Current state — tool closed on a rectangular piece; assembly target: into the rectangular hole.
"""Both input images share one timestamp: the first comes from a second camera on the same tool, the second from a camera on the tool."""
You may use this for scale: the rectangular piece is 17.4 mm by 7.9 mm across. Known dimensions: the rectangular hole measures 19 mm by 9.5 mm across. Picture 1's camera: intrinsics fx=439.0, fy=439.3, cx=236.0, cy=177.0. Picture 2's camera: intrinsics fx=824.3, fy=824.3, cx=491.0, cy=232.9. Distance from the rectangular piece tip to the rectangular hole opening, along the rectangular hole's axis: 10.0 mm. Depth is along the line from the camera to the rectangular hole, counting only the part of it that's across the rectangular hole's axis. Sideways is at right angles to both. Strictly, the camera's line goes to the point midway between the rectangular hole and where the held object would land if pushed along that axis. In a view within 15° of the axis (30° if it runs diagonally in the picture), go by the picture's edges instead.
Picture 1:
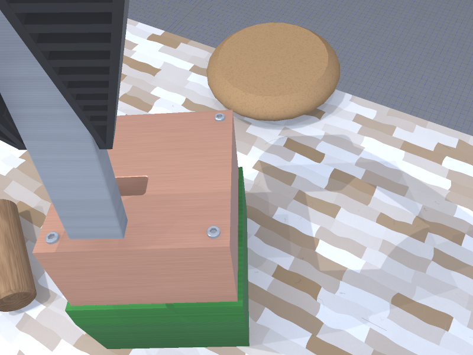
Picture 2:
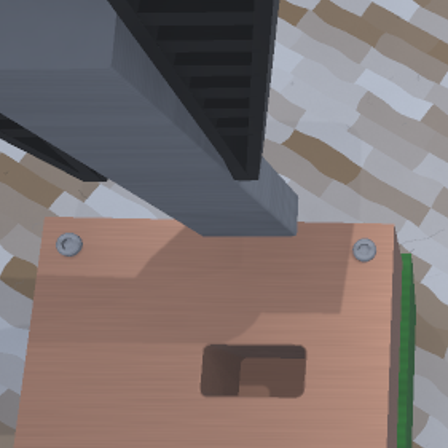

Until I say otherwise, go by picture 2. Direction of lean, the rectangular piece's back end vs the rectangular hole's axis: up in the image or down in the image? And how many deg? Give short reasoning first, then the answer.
Tip at (250, 215)
50 mm back along its center line: (133, 120)
If it were straight, that would be at (160, 114)
The difference has a component of 6.5 px down in the image
At about 7.66 px/mm, that's 6.5 / 7.66 = 0.8 mm
Its back end leans asin(0.8 / 50) = 1° that way, so its tip points up in the image
Final answer: down, 1°
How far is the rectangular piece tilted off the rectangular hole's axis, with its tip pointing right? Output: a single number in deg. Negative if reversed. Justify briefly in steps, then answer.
Tip at (250, 215)
50 mm back along its center line: (133, 120)
If it were straight, that would be at (160, 114)
The difference has a component of 26.8 px left
At about 8.3 px/mm, that's 26.8 / 8.3 = 3.2 mm
Its back end leans asin(3.2 / 50) = 4° that way, so its tip points right
Final answer: 4
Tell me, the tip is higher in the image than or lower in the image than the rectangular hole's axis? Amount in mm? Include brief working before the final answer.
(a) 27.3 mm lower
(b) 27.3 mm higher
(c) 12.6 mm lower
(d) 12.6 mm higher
Tip at (250, 215), rectangular hole at (253, 370)
Gap along the axis ≈ 10.0 mm
Pushed straight in, it lands at (261, 228)
Its miss has a component of 142.4 px up in the image
Scale that way ≈ 5.22 px/mm
Offset = 142.4 / 5.22 = 27.3 mm
Final answer: b
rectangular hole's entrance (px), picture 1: (121, 186)
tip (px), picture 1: (98, 229)
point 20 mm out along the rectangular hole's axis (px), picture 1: (106, 147)
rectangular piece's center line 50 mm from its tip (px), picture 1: (49, 100)
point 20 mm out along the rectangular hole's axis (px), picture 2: (226, 362)
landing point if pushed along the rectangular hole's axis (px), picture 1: (107, 246)
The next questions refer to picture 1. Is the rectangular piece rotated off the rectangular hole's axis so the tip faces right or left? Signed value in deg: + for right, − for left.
-4
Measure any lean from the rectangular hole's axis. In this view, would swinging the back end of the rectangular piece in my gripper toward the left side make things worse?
No
